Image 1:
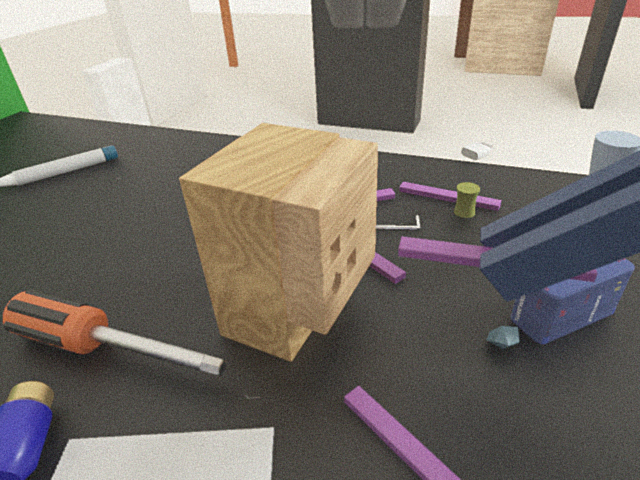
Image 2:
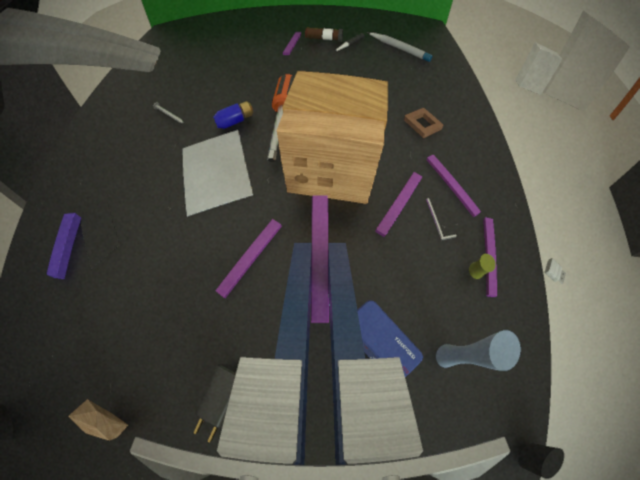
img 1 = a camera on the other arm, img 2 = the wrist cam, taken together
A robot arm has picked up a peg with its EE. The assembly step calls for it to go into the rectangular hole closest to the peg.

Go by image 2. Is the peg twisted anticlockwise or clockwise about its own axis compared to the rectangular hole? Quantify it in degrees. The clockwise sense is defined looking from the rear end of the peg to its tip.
0°
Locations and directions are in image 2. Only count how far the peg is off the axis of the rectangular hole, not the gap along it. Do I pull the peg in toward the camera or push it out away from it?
Pull it in toward the camera, 3.9 mm.
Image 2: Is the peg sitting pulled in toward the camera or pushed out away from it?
Pushed out away from the camera, 3.9 mm.
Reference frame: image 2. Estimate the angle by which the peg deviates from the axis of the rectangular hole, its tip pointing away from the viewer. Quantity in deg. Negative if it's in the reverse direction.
1
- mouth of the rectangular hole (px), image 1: (351, 228)
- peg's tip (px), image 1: (400, 246)
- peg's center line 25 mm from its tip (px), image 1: (456, 253)
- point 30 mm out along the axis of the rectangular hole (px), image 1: (412, 242)
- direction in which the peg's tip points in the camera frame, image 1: [-0.96, -0.12, 0.26]
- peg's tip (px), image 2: (320, 197)
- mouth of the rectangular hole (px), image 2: (325, 165)
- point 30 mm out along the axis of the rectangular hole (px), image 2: (318, 201)
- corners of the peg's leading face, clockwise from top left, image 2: (312, 195), (327, 195), (327, 199), (312, 199)
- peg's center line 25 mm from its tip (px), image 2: (320, 232)
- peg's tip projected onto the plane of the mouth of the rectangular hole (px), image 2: (325, 168)
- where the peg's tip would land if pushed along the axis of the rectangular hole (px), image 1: (351, 234)
